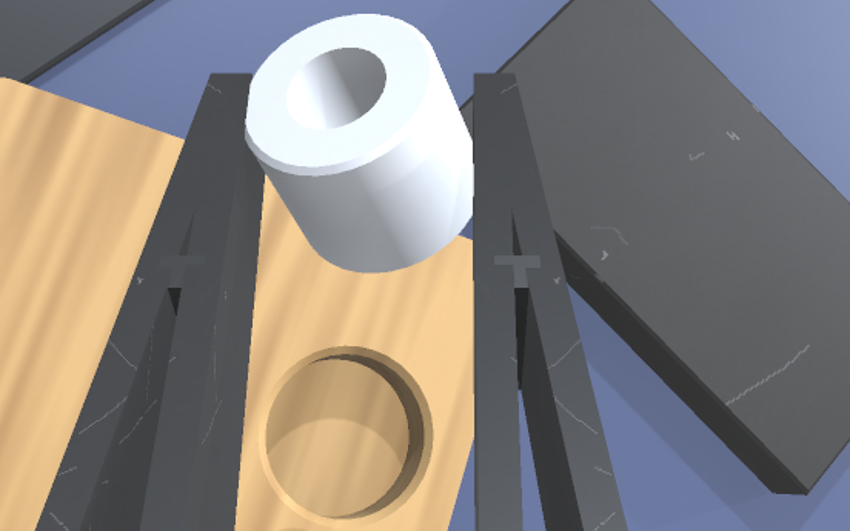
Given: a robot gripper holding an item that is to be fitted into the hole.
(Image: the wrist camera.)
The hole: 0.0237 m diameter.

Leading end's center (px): [390, 191]
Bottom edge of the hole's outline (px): [345, 519]
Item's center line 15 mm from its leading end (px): [345, 105]
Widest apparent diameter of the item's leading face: 190 px
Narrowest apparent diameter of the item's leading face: 144 px
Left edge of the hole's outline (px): [266, 435]
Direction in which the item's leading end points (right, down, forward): [0.27, 0.64, 0.73]
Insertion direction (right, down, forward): [-0.23, 0.26, 0.94]
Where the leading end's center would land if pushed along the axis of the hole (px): [313, 267]
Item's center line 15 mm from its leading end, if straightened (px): [418, 164]

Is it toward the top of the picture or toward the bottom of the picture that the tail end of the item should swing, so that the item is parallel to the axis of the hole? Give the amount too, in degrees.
Down, 24.9°

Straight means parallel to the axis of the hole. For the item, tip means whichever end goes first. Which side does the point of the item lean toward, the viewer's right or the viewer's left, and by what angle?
The viewer's right, 27.1°

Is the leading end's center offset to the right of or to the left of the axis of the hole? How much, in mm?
Left, 5.6 mm

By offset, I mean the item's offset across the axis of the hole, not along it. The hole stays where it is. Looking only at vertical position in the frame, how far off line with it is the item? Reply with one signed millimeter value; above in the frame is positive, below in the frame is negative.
+24.5 mm

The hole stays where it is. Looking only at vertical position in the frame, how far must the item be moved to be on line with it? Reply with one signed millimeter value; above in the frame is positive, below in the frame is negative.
-24.5 mm
